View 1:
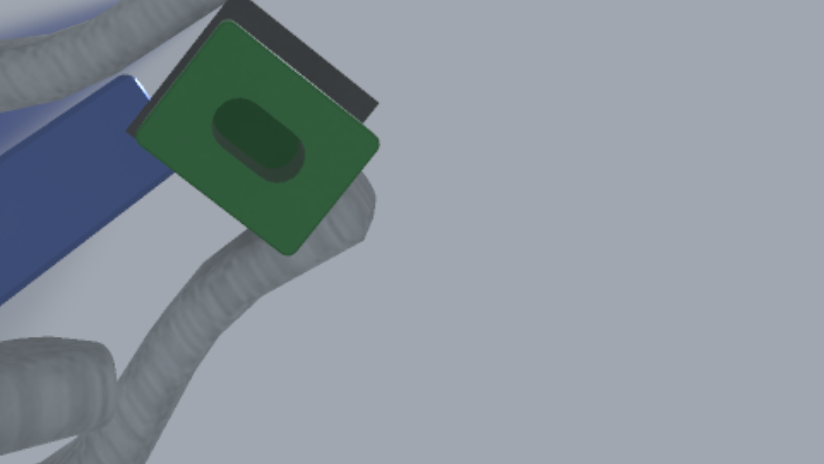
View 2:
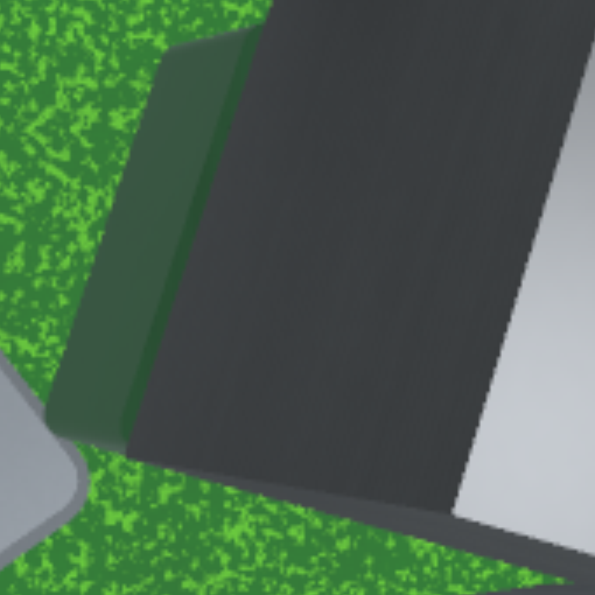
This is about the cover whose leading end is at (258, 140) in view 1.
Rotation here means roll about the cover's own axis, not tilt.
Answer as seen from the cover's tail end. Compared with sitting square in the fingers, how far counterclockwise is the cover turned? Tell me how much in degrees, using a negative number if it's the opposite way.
-19
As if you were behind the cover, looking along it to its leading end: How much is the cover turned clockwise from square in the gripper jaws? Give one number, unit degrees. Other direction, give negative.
19
